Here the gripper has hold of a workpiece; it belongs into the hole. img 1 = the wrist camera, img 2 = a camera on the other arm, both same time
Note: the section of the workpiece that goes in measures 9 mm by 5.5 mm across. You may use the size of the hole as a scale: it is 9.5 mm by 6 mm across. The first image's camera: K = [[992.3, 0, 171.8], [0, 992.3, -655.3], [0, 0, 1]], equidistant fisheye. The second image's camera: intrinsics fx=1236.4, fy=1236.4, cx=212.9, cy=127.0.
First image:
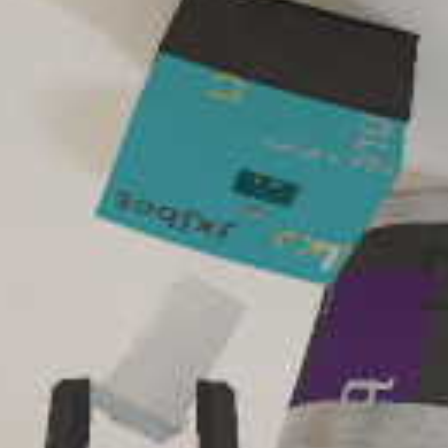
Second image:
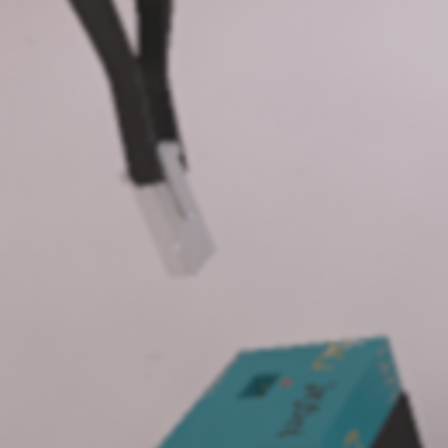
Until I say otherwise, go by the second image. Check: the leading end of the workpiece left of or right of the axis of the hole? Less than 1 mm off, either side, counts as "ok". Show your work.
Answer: Tip at [193, 264], hole at [259, 385]
Gap along the axis ≈ 26.1 mm
Pushed straight in, it lands at [234, 395]
Its miss has a component of 26.2 px left
Scale that way ≈ 5.44 px/mm
Offset = 26.2 / 5.44 = 4.8 mm
Answer: Left
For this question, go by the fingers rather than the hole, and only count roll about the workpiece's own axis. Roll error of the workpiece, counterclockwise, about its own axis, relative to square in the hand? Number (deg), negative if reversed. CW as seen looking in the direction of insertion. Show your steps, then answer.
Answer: Across its tip, its midline runs from [181, 264] to [205, 264]
Square in the fingers, that would run from [179, 268] to [207, 260]
So it's rolled about 27° clockwise
Answer: -27
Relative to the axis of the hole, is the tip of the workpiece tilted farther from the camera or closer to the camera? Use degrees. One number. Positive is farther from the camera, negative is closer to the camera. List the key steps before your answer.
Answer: If it were straight, the workpiece would be seen about 74° from end-on
It's seen about 65° from end-on
Its rear end leans 74 - 65 = 9° closer to the camera, so its tip points farther from the camera
Answer: 9
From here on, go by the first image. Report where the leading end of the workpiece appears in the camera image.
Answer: [210, 297]
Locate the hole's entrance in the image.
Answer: [265, 188]
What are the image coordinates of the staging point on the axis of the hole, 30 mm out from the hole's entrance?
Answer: [219, 338]
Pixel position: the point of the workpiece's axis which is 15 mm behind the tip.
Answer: [159, 376]
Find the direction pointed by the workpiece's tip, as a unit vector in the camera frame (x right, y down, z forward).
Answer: [0.41, 0.06, 0.91]
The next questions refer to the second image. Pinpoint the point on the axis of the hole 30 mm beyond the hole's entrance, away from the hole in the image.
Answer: [212, 235]
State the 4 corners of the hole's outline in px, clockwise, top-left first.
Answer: [254, 375], [282, 372], [264, 396], [235, 399]
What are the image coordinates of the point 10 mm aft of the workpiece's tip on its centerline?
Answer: [173, 217]
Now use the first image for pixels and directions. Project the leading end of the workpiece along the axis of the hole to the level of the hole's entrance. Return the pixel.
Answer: [252, 168]
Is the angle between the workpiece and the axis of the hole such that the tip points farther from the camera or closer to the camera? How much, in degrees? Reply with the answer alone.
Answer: 1 degree farther
